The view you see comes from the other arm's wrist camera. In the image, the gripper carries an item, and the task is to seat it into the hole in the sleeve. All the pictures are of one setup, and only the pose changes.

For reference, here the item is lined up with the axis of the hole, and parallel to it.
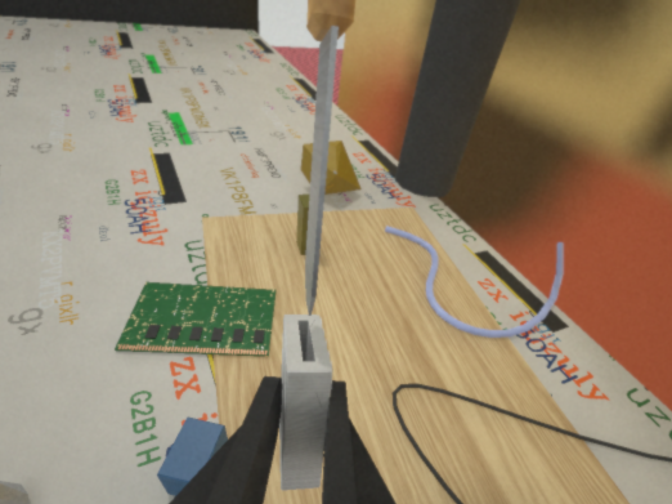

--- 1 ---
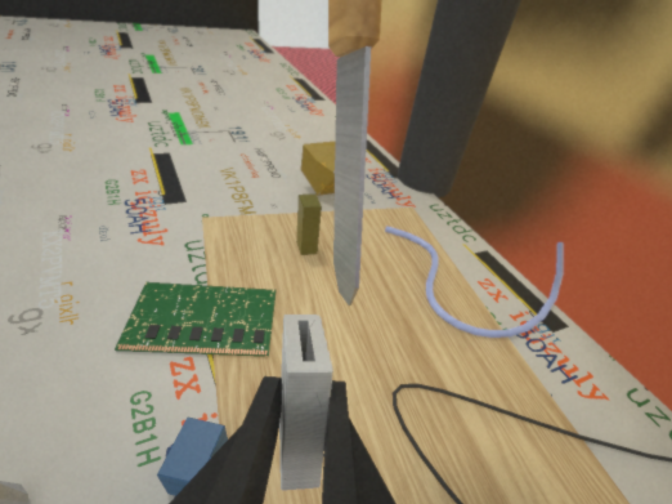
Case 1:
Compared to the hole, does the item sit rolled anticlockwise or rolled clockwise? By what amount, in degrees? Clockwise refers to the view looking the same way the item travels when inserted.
anticlockwise, 8.2 degrees
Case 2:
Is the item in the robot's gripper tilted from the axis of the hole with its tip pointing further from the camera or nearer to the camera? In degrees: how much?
further, 0.6 degrees
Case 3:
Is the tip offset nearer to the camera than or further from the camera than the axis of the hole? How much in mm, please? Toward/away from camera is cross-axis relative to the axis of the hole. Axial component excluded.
further, 10.3 mm
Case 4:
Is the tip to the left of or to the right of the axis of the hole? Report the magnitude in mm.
right, 10.5 mm
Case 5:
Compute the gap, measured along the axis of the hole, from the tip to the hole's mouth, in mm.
9.6 mm

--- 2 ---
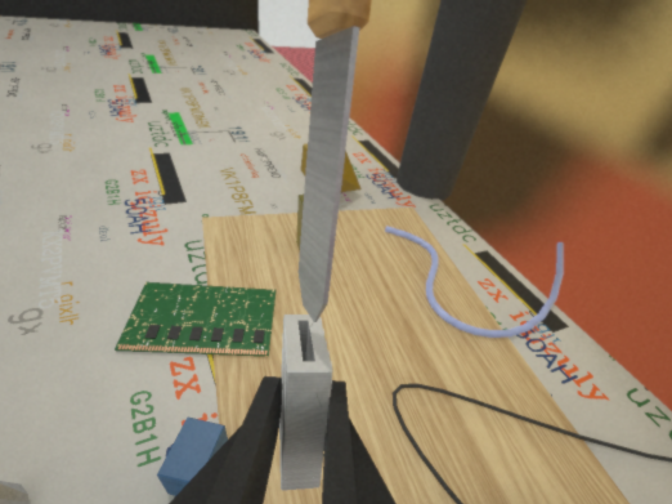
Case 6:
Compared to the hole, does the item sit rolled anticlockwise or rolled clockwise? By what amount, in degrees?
anticlockwise, 13.0 degrees
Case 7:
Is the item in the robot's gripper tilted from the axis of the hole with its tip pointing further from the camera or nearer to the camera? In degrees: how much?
nearer, 0.1 degrees
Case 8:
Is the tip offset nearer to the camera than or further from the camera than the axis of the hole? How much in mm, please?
nearer, 3.6 mm
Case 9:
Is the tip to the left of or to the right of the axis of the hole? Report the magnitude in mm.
right, 0.4 mm
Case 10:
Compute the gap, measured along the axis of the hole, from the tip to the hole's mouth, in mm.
10.3 mm

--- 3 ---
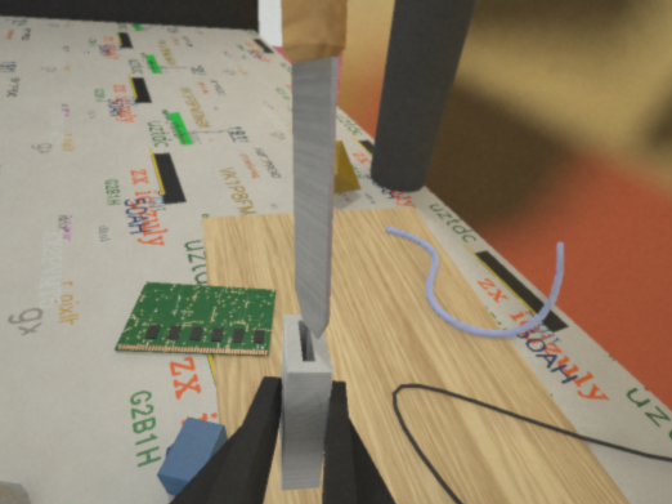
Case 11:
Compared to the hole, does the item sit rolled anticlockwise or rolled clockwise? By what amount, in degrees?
anticlockwise, 17.5 degrees
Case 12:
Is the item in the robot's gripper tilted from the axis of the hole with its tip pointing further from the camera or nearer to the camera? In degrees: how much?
further, 2.0 degrees
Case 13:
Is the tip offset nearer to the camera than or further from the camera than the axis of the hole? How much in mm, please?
nearer, 3.6 mm
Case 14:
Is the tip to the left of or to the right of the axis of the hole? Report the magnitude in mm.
right, 1.2 mm
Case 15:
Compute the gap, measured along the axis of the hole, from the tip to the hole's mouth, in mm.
5.2 mm

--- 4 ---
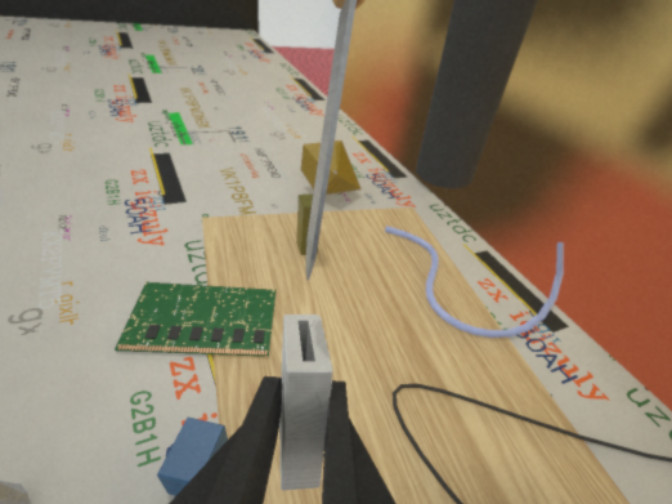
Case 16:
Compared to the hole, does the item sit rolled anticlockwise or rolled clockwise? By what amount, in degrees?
clockwise, 2.2 degrees
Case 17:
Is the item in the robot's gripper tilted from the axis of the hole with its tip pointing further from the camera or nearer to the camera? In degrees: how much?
nearer, 0.5 degrees
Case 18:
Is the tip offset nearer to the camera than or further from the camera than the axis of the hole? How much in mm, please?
further, 5.5 mm
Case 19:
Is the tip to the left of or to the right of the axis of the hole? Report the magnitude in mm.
left, 1.0 mm
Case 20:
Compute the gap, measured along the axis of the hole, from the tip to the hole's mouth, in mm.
18.4 mm

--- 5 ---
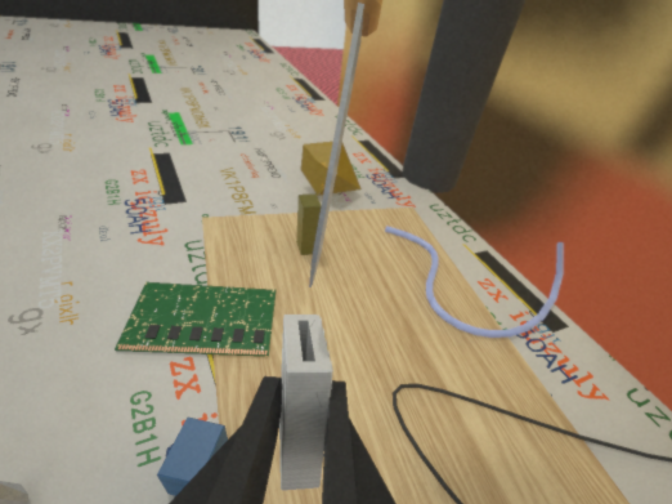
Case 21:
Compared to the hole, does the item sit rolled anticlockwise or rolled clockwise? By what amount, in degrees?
clockwise, 11.3 degrees
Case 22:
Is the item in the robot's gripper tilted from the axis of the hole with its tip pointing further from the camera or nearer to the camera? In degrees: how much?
nearer, 7.3 degrees
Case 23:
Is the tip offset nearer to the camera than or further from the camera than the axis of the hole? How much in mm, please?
further, 3.5 mm
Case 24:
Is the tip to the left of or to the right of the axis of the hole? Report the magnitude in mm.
right, 0.6 mm
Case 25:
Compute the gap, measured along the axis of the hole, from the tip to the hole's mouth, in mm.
16.5 mm

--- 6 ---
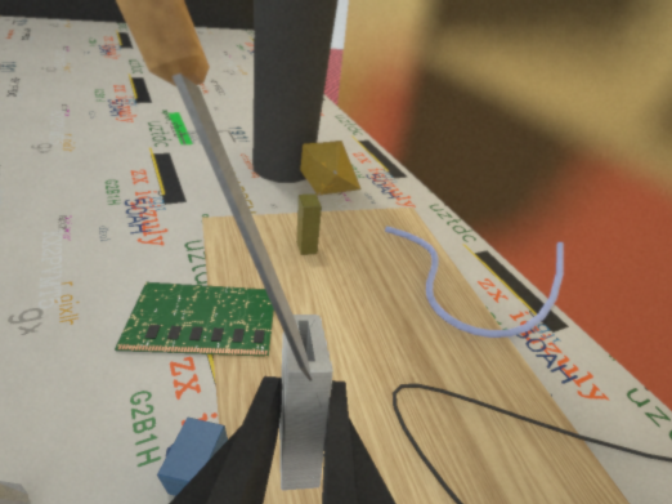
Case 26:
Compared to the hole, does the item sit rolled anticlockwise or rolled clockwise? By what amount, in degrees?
anticlockwise, 2.7 degrees
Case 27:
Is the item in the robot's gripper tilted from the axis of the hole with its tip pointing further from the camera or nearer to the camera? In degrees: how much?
further, 2.2 degrees
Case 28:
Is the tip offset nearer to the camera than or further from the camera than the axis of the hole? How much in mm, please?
nearer, 18.5 mm
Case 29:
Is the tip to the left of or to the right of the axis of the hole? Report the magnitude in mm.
right, 1.3 mm
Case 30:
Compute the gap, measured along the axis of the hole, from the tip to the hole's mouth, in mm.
2.5 mm

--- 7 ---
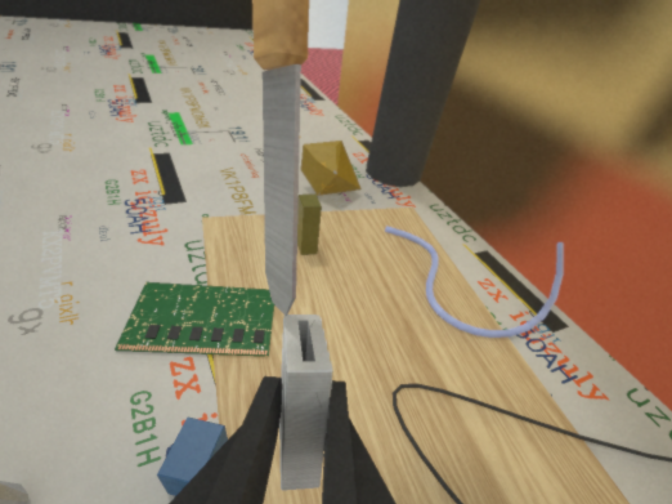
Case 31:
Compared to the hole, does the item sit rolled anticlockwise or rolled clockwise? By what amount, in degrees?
anticlockwise, 20.9 degrees
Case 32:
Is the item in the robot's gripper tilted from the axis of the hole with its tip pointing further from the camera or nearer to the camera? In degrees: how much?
nearer, 1.0 degrees
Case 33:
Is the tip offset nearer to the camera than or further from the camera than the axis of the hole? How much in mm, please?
further, 10.0 mm
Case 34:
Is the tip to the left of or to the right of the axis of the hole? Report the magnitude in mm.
left, 8.3 mm
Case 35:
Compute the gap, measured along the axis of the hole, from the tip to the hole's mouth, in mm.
4.5 mm
